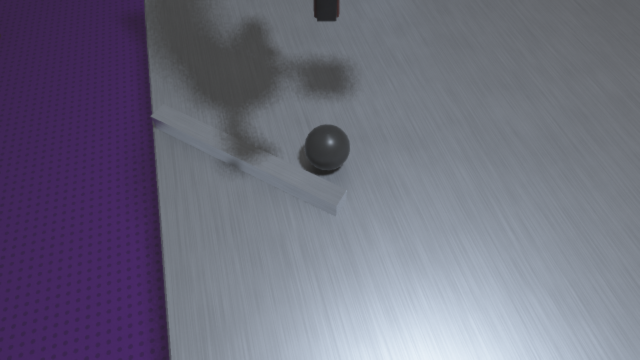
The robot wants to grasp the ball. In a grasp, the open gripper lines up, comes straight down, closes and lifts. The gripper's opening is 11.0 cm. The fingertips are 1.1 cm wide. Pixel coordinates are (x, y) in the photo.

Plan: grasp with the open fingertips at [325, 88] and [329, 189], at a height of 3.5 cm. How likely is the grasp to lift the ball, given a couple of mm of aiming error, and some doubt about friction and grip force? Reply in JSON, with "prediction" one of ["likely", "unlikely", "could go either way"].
{"prediction": "unlikely"}
